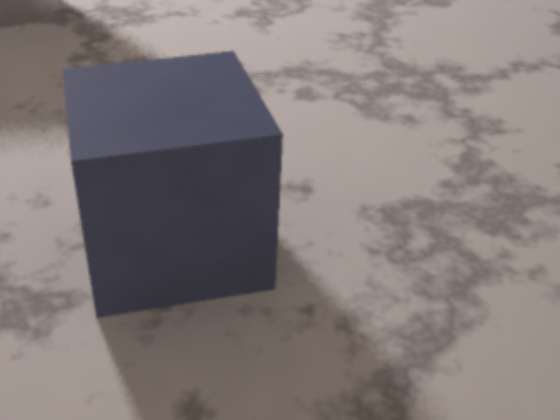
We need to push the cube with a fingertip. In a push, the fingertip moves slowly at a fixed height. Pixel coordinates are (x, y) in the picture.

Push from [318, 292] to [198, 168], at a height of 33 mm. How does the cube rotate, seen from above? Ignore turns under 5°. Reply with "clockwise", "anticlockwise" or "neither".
anticlockwise
